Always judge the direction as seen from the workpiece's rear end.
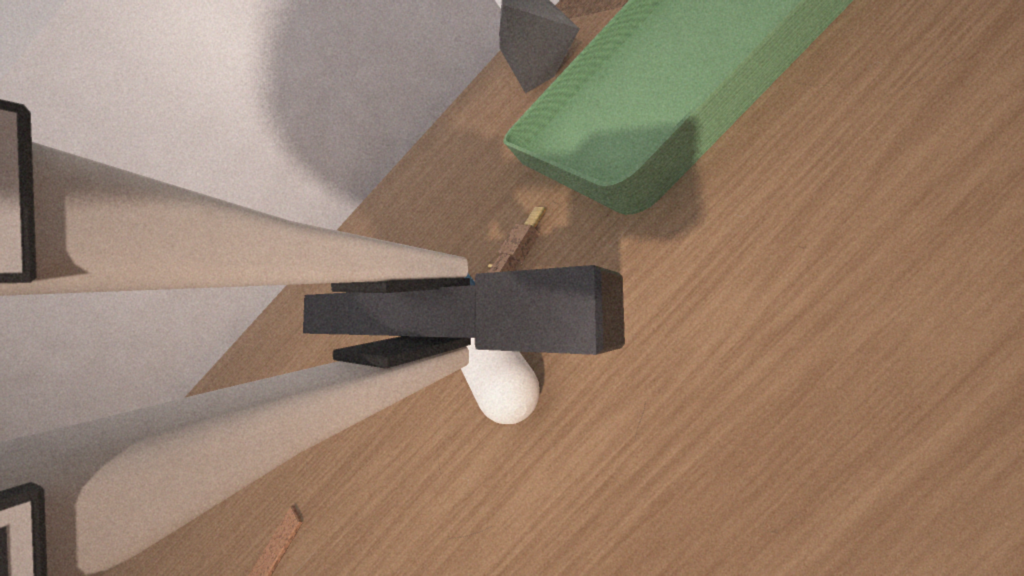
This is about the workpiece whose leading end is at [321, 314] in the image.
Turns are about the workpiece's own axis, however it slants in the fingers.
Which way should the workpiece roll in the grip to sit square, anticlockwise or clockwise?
Anticlockwise
